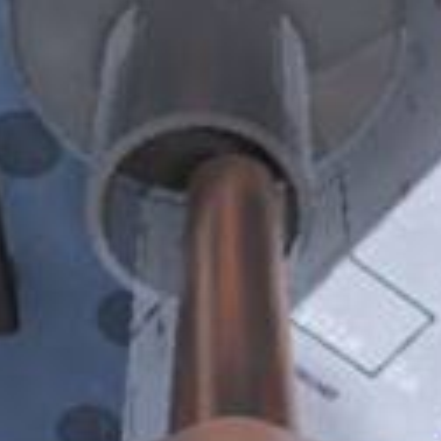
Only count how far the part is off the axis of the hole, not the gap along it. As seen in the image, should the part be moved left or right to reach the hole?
Left
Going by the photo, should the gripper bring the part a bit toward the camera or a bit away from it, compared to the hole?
A bit away from the camera, 3.1 mm.
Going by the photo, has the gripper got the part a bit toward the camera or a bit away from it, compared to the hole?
A bit toward the camera, 3.1 mm.
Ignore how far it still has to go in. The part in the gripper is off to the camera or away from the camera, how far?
To the camera, 3.1 mm.
